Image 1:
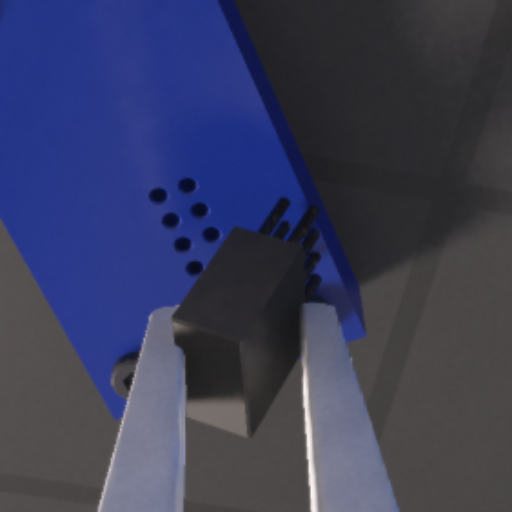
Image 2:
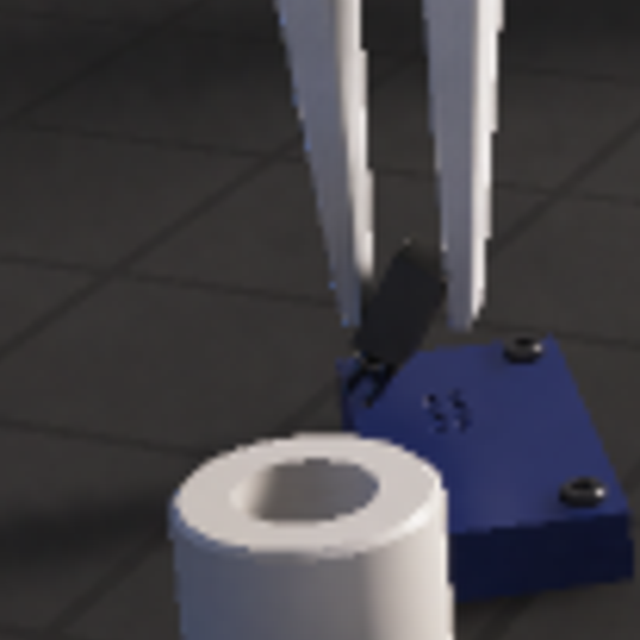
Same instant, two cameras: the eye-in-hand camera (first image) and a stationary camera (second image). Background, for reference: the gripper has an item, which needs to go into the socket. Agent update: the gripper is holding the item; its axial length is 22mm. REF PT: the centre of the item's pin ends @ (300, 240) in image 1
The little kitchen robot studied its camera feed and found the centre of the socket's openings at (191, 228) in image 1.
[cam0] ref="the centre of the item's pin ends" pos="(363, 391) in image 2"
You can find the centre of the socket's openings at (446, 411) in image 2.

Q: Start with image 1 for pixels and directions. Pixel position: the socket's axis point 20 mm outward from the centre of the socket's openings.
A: (188, 333)

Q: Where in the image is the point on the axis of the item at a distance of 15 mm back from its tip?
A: (242, 331)

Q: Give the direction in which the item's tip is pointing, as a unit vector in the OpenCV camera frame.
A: [0.42, -0.59, 0.69]

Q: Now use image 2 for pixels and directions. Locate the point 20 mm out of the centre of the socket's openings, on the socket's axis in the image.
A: (438, 281)

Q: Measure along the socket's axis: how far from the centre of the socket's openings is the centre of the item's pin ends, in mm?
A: 2 mm

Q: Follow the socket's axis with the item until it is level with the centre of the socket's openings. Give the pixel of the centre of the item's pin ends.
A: (364, 406)

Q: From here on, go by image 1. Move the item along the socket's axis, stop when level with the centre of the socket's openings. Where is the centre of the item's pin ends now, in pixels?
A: (300, 229)

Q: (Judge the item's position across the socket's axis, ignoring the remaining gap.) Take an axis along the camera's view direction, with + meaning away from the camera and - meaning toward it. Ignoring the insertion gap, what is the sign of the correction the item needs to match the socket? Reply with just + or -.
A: -

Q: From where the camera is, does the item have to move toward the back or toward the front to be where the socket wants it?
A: front

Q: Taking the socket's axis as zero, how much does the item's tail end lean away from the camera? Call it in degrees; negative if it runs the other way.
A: +12

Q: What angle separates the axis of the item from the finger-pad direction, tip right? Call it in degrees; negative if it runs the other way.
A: +27

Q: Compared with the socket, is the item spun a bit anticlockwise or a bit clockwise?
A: clockwise

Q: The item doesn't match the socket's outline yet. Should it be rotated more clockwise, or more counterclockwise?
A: It should be rotated more counterclockwise.

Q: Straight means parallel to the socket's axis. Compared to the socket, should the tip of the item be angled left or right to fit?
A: Left.

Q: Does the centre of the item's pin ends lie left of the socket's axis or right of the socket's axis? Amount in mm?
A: 12 mm right

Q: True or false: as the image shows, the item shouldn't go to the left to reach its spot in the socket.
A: False

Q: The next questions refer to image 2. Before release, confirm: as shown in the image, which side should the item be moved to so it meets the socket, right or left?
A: Right

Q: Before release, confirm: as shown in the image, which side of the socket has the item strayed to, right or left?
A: Left
